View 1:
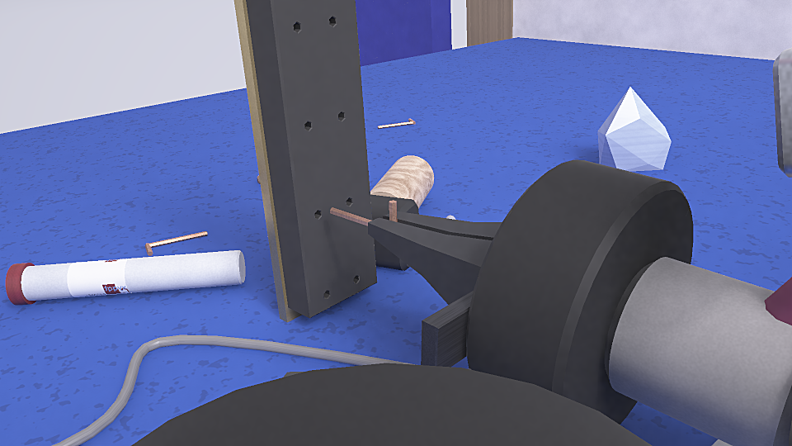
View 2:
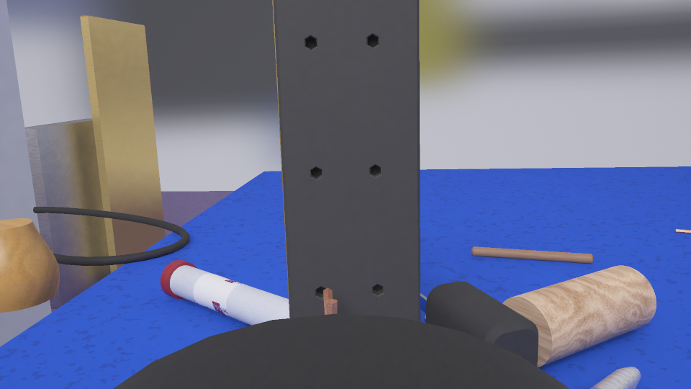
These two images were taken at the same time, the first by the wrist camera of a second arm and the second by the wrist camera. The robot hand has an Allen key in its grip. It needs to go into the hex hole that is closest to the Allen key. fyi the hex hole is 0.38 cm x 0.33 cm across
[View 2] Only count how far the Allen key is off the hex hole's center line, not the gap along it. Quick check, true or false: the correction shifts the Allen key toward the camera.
False
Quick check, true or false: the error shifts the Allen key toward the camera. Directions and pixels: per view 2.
True
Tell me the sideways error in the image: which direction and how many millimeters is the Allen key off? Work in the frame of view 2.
Right, 2.0 mm
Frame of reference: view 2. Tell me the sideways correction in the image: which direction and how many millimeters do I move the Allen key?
Left, 2.0 mm
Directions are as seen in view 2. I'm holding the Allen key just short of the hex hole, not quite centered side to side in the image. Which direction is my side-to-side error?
Rightward.
